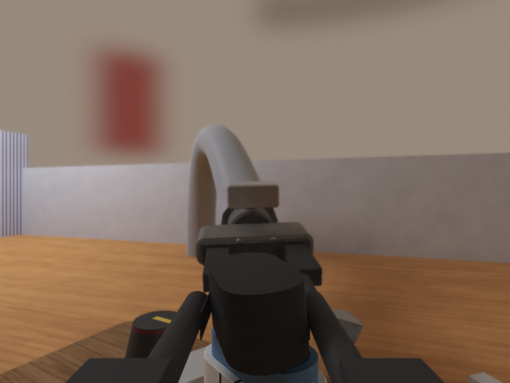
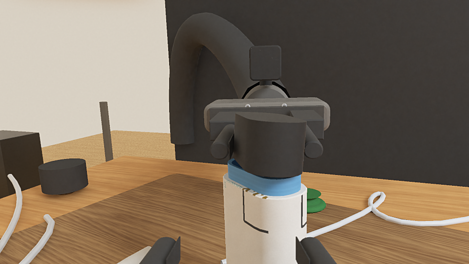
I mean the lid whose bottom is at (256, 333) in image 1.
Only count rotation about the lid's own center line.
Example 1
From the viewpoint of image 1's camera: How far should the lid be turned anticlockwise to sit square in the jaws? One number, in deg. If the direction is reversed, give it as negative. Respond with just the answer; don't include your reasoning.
-17
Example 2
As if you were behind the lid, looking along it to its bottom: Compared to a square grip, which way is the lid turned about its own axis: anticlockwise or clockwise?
anticlockwise
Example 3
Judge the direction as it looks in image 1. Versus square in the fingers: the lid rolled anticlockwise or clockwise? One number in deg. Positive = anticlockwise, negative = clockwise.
+17
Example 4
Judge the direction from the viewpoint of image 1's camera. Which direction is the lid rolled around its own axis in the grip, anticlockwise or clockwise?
anticlockwise
